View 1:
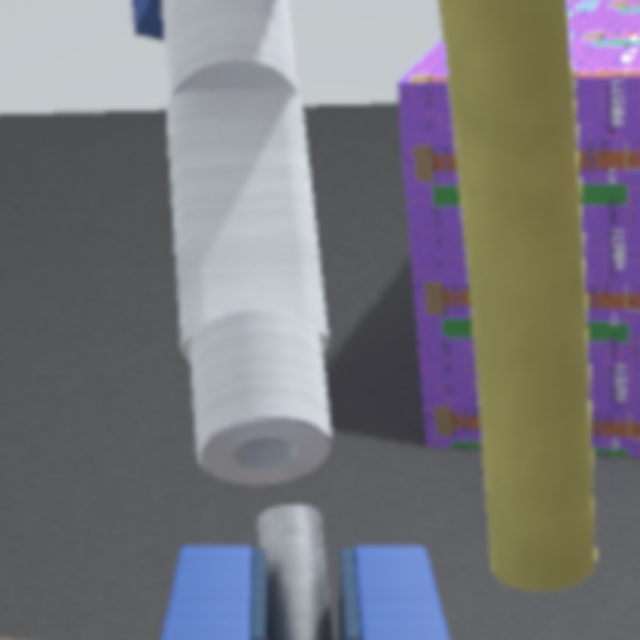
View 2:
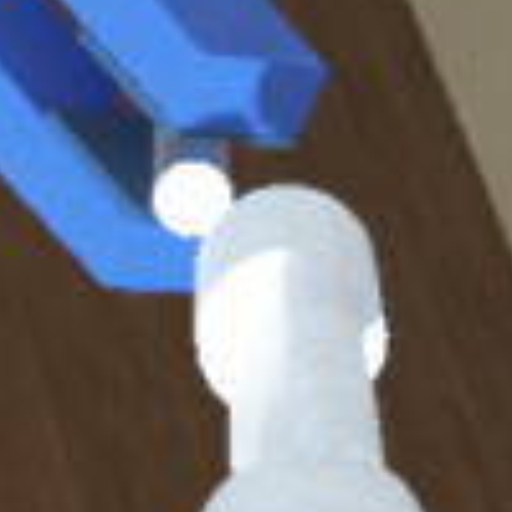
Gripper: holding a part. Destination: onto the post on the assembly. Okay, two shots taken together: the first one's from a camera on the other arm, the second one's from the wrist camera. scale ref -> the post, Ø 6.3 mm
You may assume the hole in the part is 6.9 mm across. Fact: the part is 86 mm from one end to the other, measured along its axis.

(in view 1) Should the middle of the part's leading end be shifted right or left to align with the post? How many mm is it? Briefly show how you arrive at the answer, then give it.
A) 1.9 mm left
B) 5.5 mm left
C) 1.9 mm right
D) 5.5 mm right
Leading end at (264, 453), post at (289, 519)
Gap along the axis ≈ 11.9 mm
Pushed straight on, it lands at (273, 553)
Its miss has a component of 18.6 px left
Scale that way ≈ 9.77 px/mm
Offset = 18.6 / 9.77 = 1.9 mm
So: C
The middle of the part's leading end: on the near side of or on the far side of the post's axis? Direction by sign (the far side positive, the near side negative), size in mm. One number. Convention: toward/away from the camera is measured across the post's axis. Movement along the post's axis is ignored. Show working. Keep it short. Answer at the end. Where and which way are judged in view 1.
View 1: leading end at (264, 453), post at (289, 519)
View 2: leading end at (285, 269), post at (192, 199)
Let g be the gap along the axis, d the offset away from view 1's camera, and s the offset to the right in view 1
s ≈ -1.9 mm
In view 1 it looks 7.3 mm out along the axis: 0.89 g - 0.45 d = 7.3
In view 2 it looks 7.5 mm across the axis (right is positive): 0.9 d - 0.43 s = 7.5
Solving: g = 12.0 mm, d = 7.4 mm
So: 7.4
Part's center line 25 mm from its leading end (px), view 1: (248, 263)
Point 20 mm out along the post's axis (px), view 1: (273, 350)
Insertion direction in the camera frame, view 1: [0.08, 0.90, -0.43]
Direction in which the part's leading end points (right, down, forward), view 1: [0.08, 0.90, -0.43]
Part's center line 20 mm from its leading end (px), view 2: (295, 373)
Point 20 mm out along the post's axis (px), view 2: (194, 293)
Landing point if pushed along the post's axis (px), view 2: (280, 214)
